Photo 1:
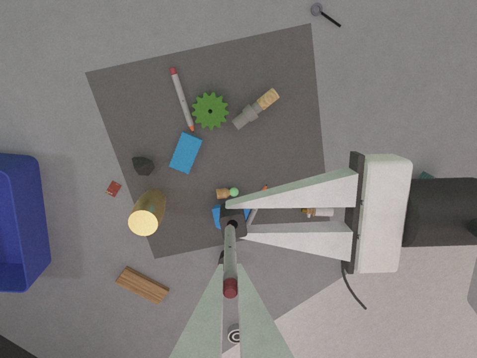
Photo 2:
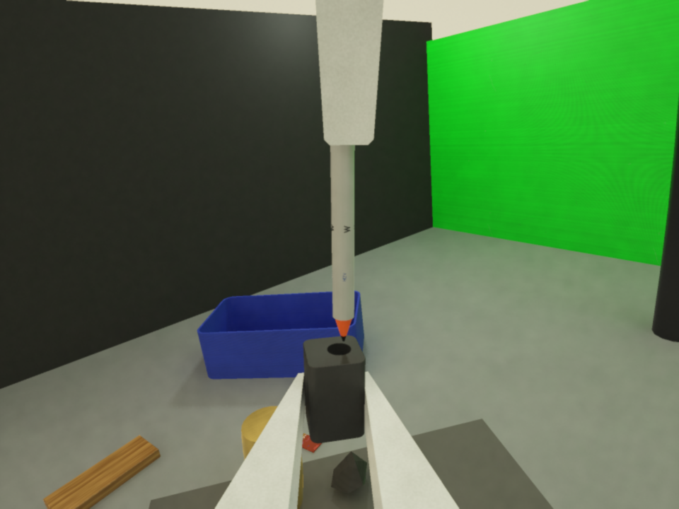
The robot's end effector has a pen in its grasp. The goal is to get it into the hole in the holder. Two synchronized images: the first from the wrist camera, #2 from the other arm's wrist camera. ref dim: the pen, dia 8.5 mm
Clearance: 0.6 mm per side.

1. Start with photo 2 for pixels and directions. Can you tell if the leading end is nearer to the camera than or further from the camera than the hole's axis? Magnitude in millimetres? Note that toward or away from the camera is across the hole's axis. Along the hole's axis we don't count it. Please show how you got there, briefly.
Photo 2: leading end at [343, 341], hole at [339, 349]
Photo 1: leading end at [229, 224], hole at [232, 224]
Let g be the gap along the axis, d the offset away from photo 2's camera, and s the offset to the right in photo 2
s ≈ 1.8 mm
In photo 2 it looks 3.2 mm out along the axis: 0.87 g + 0.5 d = 3.2
In photo 1 it looks -2.2 mm across the axis (right is positive): -1.0 d + 0.03 s = -2.2
Solving: g = 2.4 mm, d = 2.3 mm
Final answer: further, 2.3 mm
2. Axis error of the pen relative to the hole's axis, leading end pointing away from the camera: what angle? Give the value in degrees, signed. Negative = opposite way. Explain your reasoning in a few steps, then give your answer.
If it were straight, the pen would be seen about 61° from end-on
It's seen about 61° from end-on
Its rear end leans 61 - 61 = 0°
Final answer: 0
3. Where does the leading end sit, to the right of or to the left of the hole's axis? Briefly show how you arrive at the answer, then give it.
Leading end at [343, 341], hole at [339, 349]
Gap along the axis ≈ 2.4 mm
Pushed straight in, it lands at [343, 346]
Its miss has a component of 4.5 px to the right
Scale that way ≈ 2.46 px/mm
Offset = 4.5 / 2.46 = 1.8 mm
Final answer: right
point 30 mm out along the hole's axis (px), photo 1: [232, 241]
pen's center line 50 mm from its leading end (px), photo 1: [230, 253]
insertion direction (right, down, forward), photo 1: [-0.03, -0.27, 0.96]
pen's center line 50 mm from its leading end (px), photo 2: [342, 220]
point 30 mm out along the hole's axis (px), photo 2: [338, 279]
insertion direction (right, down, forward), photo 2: [0.01, 0.96, 0.29]
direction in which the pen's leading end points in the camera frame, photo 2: [0.01, 0.96, 0.29]
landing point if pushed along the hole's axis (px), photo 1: [229, 222]
